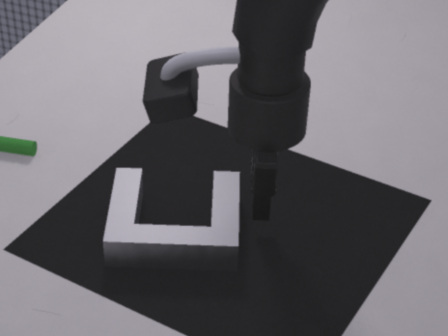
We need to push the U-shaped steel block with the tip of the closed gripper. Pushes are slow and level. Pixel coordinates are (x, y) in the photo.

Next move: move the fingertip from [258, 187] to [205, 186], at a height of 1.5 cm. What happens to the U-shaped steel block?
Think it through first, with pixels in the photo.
In the photo, it goes mostly left.
The center of mass is at [173, 224].
The push's line passes above the center of mass.
Pushing left, above the center of mass, turns it counterclockwise.
Answer: It slides, and turns counterclockwise by about 20° (seen from above).
